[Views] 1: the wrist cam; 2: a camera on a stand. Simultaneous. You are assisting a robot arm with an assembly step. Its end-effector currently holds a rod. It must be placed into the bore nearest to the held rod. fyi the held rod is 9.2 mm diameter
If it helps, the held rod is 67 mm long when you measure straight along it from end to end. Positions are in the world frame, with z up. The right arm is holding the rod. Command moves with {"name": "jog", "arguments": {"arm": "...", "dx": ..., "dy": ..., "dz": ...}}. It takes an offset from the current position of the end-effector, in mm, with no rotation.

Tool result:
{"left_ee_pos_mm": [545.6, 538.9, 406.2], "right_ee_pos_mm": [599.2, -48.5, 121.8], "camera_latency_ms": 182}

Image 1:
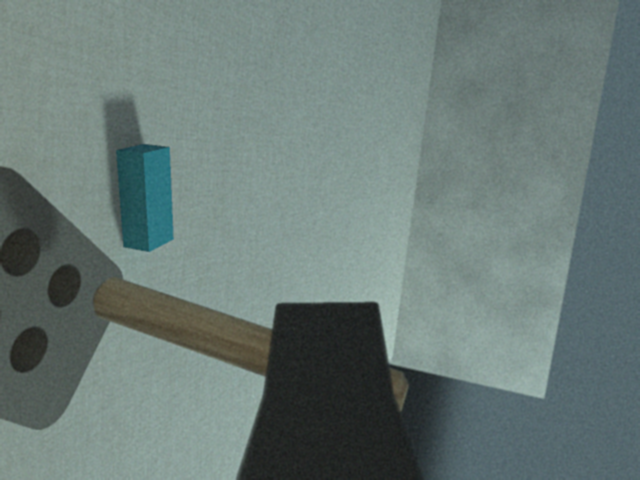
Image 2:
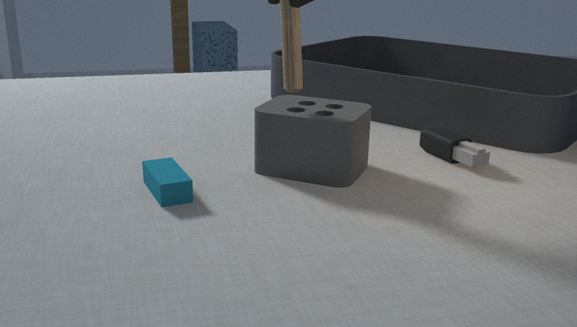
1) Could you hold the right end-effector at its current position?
{"name": "jog", "arguments": {"arm": "right", "dx": 0.0, "dy": 0.0, "dz": 0.0}}
